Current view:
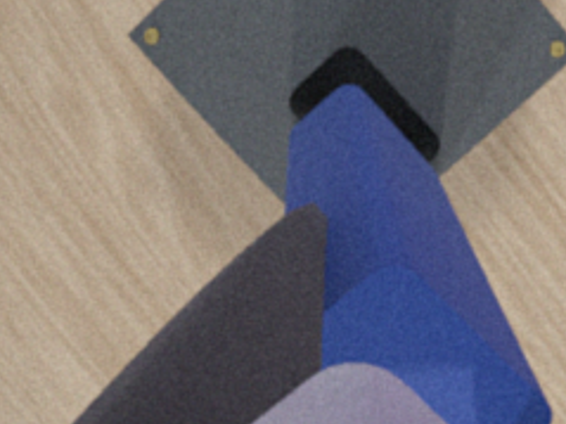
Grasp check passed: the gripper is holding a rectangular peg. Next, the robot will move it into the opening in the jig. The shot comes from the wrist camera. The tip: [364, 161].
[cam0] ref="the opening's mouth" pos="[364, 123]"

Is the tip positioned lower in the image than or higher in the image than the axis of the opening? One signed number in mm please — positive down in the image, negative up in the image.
9
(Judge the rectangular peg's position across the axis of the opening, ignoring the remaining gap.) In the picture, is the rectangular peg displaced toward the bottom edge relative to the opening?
Yes
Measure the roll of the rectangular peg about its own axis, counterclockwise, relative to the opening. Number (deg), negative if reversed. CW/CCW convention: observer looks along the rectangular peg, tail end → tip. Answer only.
-2
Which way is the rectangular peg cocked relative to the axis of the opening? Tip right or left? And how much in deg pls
left, 4 degrees
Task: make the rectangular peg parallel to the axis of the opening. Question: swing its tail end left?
yes
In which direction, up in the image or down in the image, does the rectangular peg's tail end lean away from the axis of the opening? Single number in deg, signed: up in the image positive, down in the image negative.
-5
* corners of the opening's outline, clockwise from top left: [281, 101], [349, 38], [448, 146], [380, 206]
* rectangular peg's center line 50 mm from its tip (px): [381, 231]
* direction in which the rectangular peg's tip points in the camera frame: [-0.20, -0.27, 0.94]
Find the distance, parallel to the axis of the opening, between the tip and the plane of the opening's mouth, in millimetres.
Can't tell exactly from nearly end-on: about 3 to 27 mm. A look from the side would help.
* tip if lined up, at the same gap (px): [364, 128]
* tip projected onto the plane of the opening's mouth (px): [365, 155]
